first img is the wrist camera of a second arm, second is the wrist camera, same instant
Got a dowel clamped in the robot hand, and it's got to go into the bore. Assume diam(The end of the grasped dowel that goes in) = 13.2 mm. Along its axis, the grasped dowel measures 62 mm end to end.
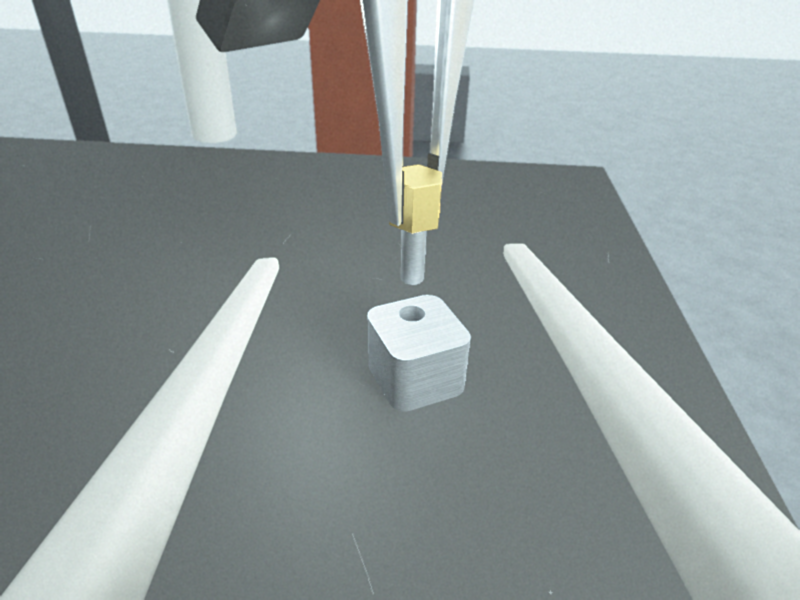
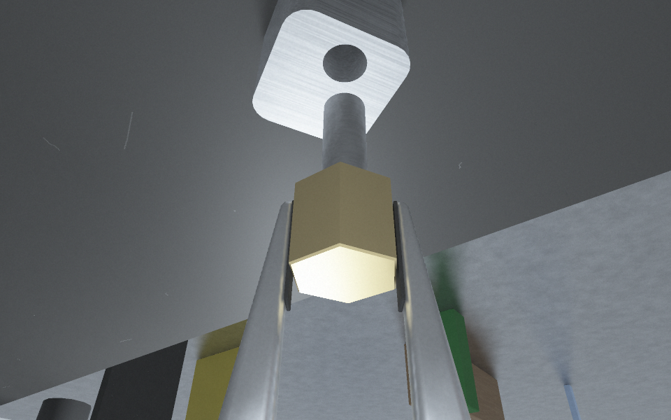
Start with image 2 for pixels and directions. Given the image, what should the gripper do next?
It's lined up and straight, so guide it straight in.
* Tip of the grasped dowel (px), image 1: [412, 279]
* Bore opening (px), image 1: [411, 313]
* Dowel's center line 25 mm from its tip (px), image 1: [413, 240]
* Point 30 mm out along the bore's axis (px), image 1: [413, 270]
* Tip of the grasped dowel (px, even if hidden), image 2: [344, 107]
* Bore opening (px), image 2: [344, 64]
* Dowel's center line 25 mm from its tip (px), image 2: [344, 164]
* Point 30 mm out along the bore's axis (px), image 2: [345, 121]
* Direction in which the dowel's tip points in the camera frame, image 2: [0.01, -0.80, 0.61]
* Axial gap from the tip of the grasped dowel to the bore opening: 24 mm
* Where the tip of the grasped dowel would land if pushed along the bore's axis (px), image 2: [344, 62]
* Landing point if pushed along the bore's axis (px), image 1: [410, 313]
